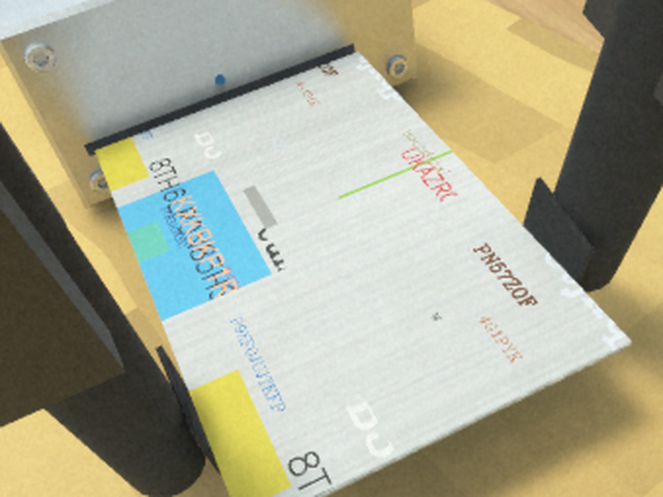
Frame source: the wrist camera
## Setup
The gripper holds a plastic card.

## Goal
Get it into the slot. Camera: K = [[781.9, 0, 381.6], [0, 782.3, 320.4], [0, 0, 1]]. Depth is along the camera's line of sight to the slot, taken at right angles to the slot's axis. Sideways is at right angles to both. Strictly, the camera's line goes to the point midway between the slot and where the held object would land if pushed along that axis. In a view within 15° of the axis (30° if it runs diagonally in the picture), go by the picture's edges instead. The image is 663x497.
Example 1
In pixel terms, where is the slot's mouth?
x=225, y=98

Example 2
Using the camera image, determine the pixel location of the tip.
x=231, y=100

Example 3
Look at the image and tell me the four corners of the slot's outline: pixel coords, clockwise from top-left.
x=83, y=145, x=354, y=43, x=356, y=55, x=89, y=156

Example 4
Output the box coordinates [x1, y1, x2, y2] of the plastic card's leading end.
[101, 53, 352, 151]

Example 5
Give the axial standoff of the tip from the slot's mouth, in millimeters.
2.3 mm

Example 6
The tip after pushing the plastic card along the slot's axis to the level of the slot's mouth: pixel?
x=227, y=95

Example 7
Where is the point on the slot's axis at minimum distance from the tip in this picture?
x=229, y=103

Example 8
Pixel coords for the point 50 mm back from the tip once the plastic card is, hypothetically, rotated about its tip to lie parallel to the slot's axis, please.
x=336, y=257

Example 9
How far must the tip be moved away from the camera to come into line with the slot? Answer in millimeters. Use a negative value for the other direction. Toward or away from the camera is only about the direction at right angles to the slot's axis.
0.2
